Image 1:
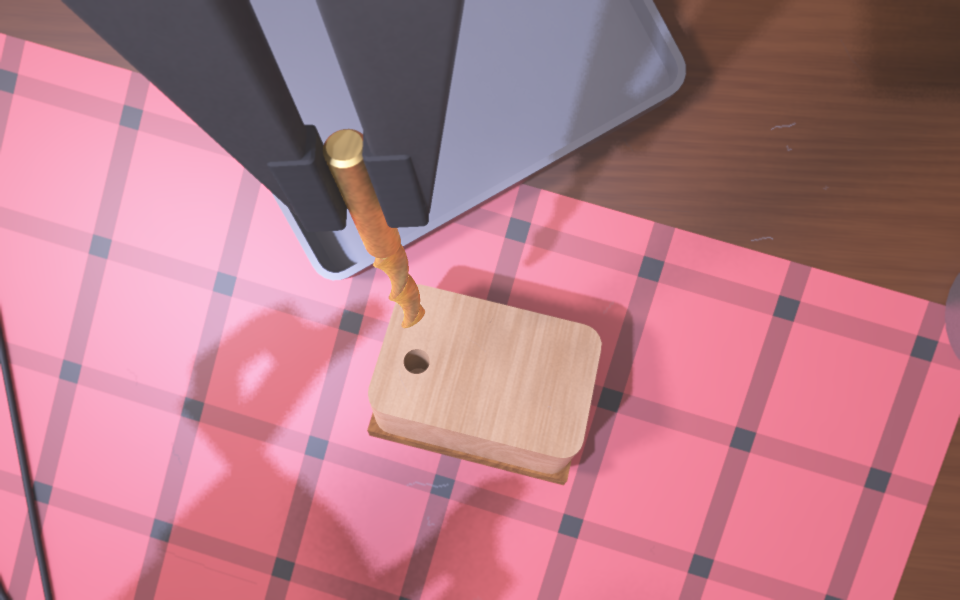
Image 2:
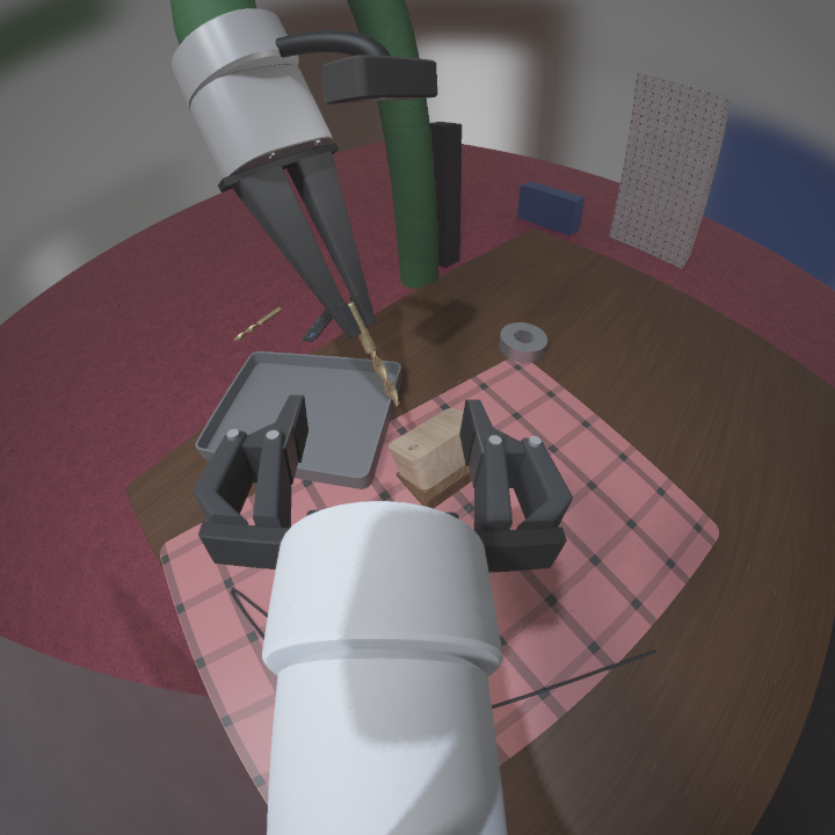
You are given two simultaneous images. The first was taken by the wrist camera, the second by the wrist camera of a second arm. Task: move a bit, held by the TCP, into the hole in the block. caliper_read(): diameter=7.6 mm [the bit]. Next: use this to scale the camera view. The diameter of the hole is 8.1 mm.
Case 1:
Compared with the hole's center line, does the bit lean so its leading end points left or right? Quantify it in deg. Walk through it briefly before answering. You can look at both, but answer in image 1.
Leading end at [413, 318]
50 mm back along its center line: [377, 229]
If it were straight, that would be at [404, 228]
The difference has a component of 26.4 px left
At about 5.02 px/mm, that's 26.4 / 5.02 = 5.3 mm
Its tail end leans asin(5.3 / 50) = 6° that way, so its leading end points right
Answer: right, 6°
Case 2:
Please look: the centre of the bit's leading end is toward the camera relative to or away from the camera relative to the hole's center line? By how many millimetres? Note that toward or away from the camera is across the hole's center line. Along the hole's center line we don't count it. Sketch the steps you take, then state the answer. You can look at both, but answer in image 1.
Image 1: leading end at [413, 318], hole at [416, 361]
Image 2: leading end at [397, 403], hole at [413, 447]
Let g be the gap along the axis, d the offset away from image 1's camera, and s the offset to the right in image 1
s ≈ 0.3 mm
In image 1 it looks 11.3 mm out along the axis: 0.31 g + 0.95 d = 11.3
In image 2 it looks 33.3 mm out along the axis: 0.88 g + 0.35 d + 0.32 s = 33.3
Solving: g = 37.9 mm, d = -0.5 mm
Answer: toward, 0.5 mm
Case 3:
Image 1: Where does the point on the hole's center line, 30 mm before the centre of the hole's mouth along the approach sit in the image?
[413, 327]
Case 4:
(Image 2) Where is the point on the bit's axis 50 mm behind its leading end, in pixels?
[367, 343]
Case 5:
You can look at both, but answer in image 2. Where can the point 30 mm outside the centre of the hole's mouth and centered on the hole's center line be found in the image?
[400, 413]
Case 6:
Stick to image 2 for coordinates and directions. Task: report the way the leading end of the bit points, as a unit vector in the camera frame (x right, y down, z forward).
[0.38, 0.79, 0.48]
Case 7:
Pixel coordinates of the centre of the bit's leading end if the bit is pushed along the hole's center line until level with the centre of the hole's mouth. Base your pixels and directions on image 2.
[414, 447]
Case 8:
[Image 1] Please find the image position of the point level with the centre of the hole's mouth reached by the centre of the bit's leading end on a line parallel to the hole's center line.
[417, 362]
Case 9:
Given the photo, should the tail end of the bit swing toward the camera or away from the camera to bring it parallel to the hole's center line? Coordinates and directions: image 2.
away
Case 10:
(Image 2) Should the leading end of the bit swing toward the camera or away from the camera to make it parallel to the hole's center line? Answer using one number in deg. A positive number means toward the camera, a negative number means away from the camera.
4
